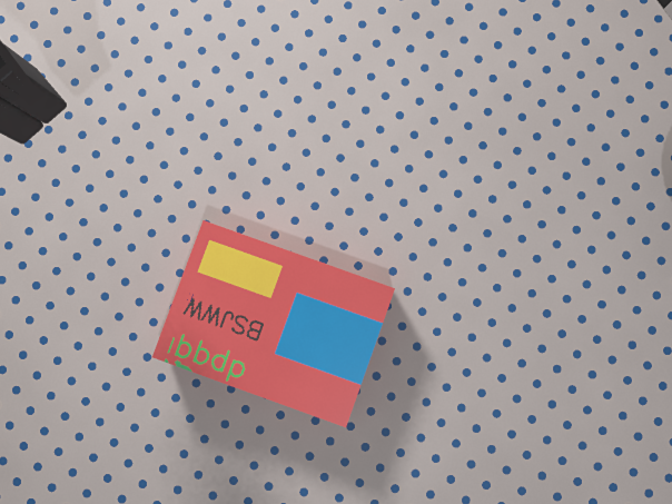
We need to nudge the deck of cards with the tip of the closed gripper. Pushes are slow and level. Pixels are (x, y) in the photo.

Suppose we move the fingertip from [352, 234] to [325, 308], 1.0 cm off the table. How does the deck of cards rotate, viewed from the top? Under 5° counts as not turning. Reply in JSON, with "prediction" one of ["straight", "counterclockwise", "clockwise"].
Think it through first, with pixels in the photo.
In the photo, it goes mostly down.
The center of mass is at [277, 322].
The push's line passes right of the center of mass.
Pushing down, right of the center of mass, turns it clockwise.
Answer: {"prediction": "clockwise"}
